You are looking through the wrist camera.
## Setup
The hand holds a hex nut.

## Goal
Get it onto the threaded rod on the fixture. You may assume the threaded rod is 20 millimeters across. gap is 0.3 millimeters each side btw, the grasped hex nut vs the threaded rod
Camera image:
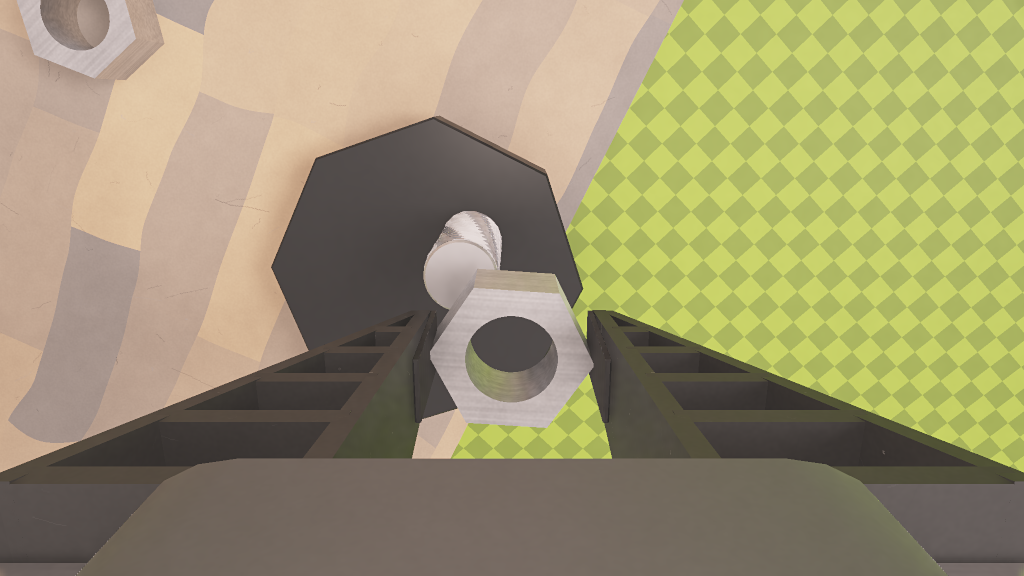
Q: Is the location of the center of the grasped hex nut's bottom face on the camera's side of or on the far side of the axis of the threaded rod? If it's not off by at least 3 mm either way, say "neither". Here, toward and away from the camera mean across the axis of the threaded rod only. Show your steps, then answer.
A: Leading end at [511, 333], threaded rod at [460, 276]
Gap along the axis ≈ 10.7 mm
Pushed straight on, it lands at [511, 319]
Its miss has a component of 35.3 px away from the camera
Scale that way ≈ 3.68 px/mm
Offset = 35.3 / 3.68 = 9.6 mm
Final answer: far side
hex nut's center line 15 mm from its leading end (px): [511, 356]
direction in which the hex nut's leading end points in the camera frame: [0.00, -0.28, 0.96]
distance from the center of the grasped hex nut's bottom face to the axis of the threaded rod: 17.6 mm
